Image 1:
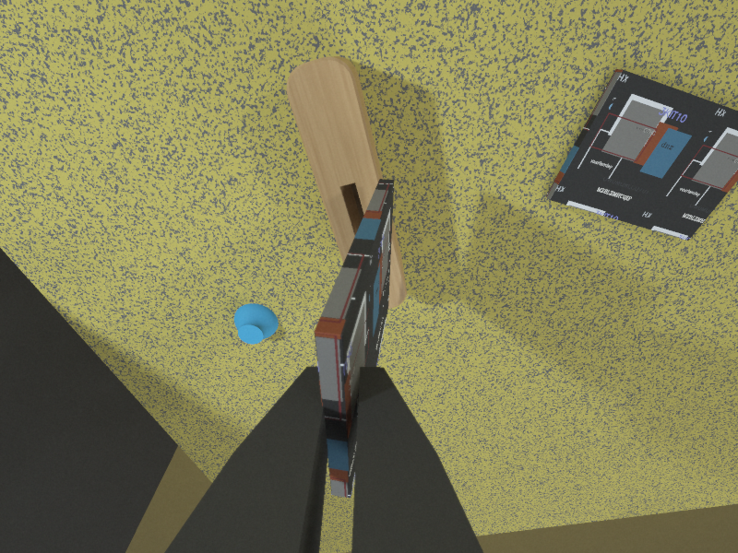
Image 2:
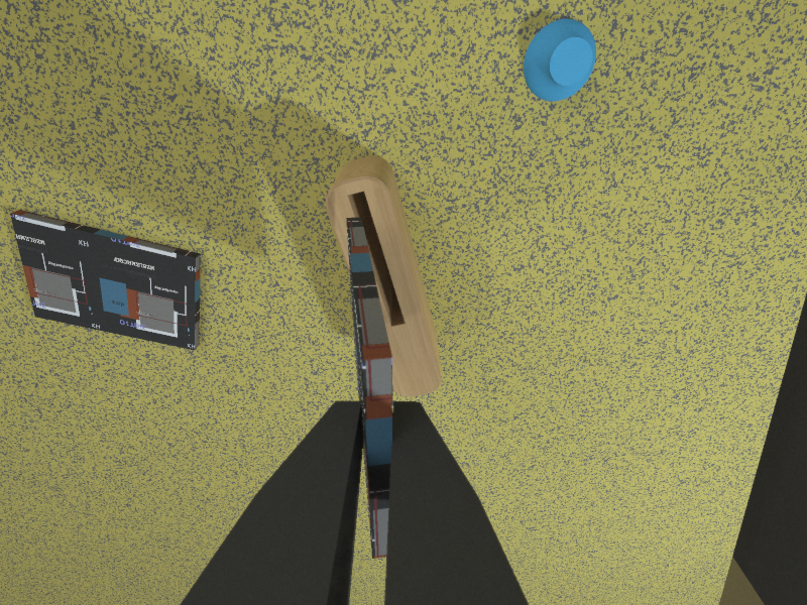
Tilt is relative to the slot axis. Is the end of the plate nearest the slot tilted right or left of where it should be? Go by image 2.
left

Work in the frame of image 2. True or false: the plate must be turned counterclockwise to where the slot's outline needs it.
True

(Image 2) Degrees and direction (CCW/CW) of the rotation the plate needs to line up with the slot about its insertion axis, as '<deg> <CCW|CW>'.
15 CCW

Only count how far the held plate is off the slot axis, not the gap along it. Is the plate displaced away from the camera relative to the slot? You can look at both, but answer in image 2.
Yes

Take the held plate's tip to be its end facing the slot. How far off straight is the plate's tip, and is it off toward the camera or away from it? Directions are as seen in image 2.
4°, away from the camera

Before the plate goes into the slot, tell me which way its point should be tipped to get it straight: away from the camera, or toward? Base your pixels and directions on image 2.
Toward

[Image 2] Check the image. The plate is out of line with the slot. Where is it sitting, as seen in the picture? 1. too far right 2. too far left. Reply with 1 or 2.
2

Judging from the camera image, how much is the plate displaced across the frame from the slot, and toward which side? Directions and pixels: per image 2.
7.3 mm toward the left
